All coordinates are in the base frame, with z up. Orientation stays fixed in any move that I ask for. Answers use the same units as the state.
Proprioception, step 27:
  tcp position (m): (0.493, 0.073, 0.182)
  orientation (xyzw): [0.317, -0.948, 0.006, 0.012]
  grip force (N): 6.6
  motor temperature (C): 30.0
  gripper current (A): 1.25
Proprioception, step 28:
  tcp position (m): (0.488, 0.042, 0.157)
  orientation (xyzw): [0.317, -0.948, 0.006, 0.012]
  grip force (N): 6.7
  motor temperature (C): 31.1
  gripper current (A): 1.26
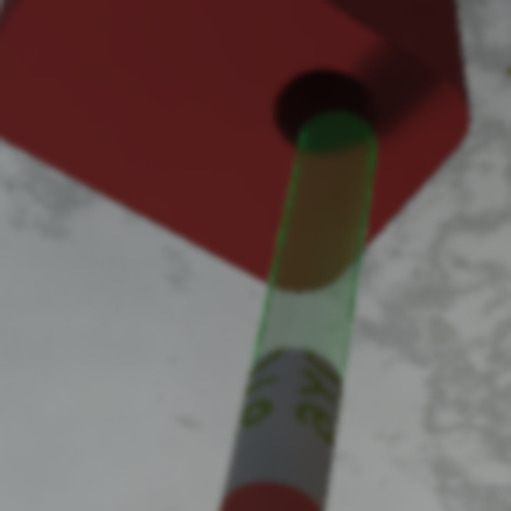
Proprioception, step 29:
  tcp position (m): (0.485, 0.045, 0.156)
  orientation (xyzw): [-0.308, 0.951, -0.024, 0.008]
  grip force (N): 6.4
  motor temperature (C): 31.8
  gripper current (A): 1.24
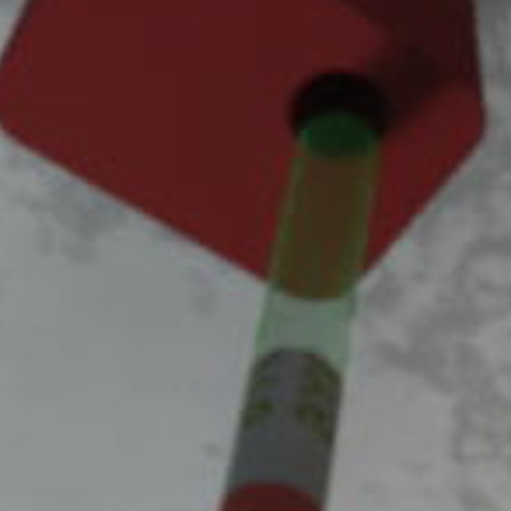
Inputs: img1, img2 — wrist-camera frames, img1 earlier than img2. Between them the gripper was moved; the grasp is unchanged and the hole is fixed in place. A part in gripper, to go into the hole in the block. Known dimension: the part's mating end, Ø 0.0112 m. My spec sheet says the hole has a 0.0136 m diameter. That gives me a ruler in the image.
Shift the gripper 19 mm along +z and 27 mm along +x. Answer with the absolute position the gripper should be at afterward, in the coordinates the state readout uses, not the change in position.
(0.512, 0.045, 0.175)
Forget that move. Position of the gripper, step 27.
(0.493, 0.073, 0.182)
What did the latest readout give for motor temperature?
31.8 C
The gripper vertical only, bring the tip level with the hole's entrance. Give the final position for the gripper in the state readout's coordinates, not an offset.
(0.485, 0.045, 0.154)
